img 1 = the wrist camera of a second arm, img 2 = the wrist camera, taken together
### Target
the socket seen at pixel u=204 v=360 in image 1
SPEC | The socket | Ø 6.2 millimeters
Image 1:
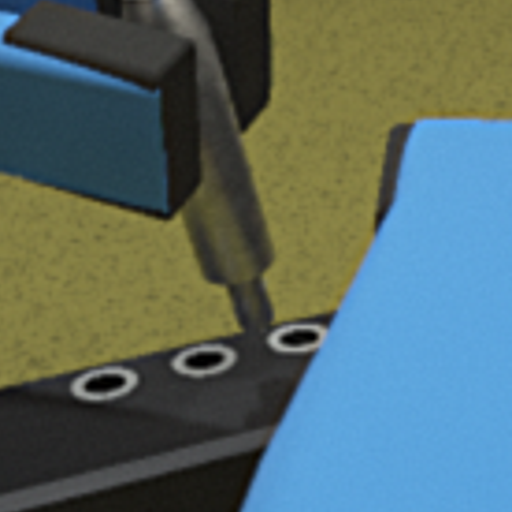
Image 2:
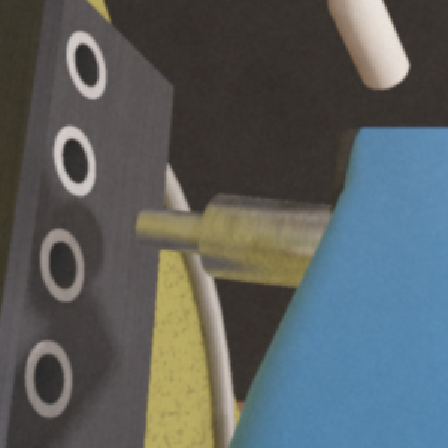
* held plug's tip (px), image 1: (258, 324)
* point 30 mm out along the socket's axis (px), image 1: (180, 166)
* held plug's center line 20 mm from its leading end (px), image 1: (220, 207)
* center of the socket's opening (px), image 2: (62, 265)
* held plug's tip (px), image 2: (140, 226)
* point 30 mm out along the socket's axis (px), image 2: (280, 234)
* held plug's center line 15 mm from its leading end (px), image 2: (245, 238)
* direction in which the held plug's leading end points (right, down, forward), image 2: [-0.96, -0.10, 0.25]
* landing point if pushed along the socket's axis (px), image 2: (95, 233)
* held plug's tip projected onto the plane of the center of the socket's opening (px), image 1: (262, 367)

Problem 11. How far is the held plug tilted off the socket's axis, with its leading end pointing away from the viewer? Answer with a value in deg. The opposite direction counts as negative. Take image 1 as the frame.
10

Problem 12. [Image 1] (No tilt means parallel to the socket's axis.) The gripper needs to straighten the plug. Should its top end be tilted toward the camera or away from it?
away

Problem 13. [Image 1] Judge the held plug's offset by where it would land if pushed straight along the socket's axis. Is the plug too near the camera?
Yes

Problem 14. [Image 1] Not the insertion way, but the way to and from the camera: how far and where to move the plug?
4.5 mm farther from the camera

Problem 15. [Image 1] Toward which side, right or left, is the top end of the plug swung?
left

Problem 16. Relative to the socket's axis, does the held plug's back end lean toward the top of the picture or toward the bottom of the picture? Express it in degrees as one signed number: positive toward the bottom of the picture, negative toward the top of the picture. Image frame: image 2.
14

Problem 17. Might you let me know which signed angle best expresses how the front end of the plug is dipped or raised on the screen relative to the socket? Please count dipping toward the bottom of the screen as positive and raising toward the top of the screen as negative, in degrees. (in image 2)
-14°
